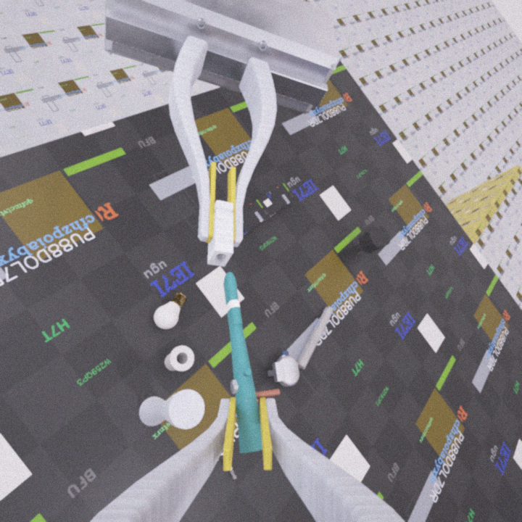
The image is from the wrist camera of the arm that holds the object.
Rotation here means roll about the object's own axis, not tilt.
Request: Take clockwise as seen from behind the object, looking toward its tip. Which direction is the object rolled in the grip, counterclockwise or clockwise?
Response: Clockwise
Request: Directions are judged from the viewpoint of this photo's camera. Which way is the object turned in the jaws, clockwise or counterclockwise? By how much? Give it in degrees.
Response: 16.8 degrees clockwise
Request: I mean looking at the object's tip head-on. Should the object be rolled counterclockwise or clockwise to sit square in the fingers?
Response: Clockwise
